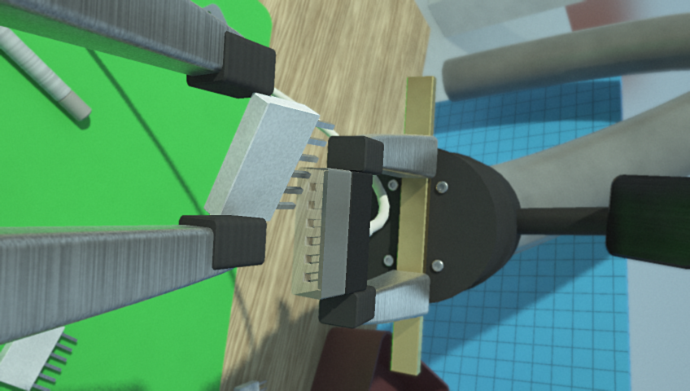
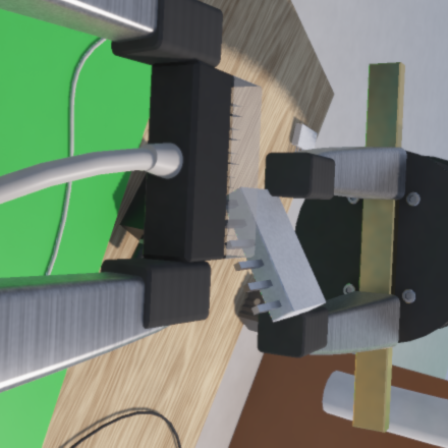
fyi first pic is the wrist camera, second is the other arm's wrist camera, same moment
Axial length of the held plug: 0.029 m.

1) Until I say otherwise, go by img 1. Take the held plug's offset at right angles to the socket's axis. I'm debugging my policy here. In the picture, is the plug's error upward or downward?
Upward
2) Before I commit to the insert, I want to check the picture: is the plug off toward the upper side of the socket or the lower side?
It's off toward the upper side in the picture.
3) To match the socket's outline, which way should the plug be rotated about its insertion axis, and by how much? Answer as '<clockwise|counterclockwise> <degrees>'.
counterclockwise 29
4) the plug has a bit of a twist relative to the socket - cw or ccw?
cw
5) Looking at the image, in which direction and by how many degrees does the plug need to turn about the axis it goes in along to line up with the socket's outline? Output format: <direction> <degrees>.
counterclockwise 29
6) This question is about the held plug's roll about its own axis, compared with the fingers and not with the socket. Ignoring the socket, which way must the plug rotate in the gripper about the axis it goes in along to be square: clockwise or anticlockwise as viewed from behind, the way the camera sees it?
anticlockwise
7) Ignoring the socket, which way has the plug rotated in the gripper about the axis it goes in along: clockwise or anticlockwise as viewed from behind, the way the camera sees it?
clockwise
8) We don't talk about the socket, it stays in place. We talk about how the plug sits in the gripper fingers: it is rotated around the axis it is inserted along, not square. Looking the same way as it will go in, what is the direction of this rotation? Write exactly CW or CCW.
CW
